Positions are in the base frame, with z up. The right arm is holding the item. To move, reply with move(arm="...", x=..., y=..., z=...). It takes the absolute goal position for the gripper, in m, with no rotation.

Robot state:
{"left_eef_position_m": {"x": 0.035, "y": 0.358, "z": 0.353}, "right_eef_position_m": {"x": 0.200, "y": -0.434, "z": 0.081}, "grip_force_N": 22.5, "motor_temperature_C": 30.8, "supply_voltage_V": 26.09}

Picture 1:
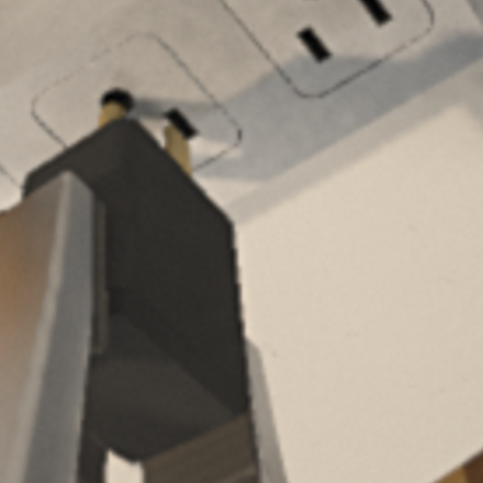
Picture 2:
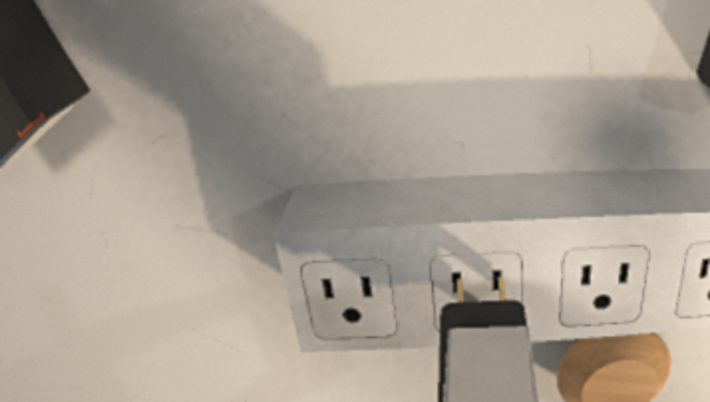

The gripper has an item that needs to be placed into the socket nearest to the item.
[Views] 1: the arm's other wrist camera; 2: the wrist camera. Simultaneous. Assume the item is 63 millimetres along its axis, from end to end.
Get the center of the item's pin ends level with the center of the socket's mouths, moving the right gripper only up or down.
move(arm="right", x=0.200, y=-0.434, z=0.078)
